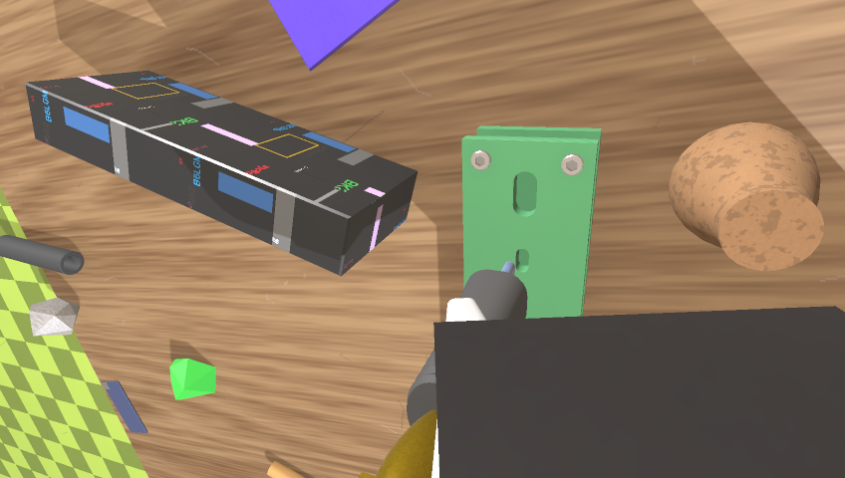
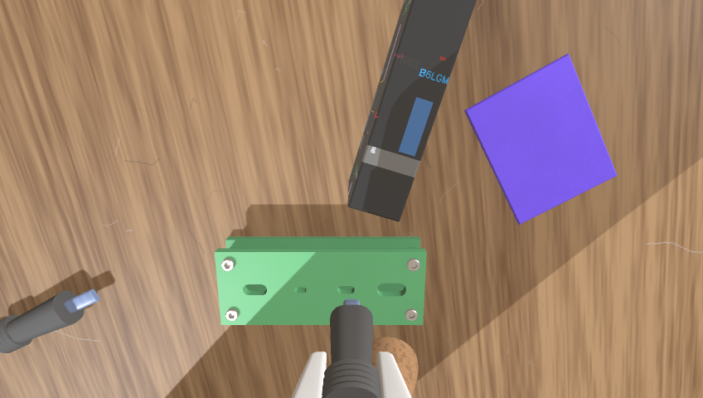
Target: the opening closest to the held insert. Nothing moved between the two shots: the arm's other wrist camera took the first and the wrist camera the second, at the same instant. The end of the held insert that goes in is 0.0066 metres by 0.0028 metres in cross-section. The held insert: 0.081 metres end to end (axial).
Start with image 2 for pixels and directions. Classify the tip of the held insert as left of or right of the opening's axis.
Right
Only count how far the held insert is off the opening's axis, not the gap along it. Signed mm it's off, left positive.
-2 mm
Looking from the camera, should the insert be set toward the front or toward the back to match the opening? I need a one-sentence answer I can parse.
It should be set toward the back.
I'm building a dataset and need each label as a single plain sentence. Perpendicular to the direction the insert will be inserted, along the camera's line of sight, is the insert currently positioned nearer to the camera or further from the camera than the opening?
It is positioned nearer to the camera.
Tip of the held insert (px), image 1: (509, 272)
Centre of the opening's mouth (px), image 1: (522, 260)
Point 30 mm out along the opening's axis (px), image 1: (497, 314)
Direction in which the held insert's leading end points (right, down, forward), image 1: [0.37, -0.38, 0.84]
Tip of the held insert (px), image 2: (351, 302)
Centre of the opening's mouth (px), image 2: (346, 289)
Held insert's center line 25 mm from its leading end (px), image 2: (351, 338)
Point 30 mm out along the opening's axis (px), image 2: (344, 328)
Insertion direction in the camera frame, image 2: [0.00, -0.25, 0.97]
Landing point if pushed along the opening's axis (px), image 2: (351, 288)
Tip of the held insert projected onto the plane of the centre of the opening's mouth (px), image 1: (519, 252)
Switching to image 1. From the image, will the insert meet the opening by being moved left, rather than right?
No
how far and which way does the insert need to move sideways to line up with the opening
2 mm right
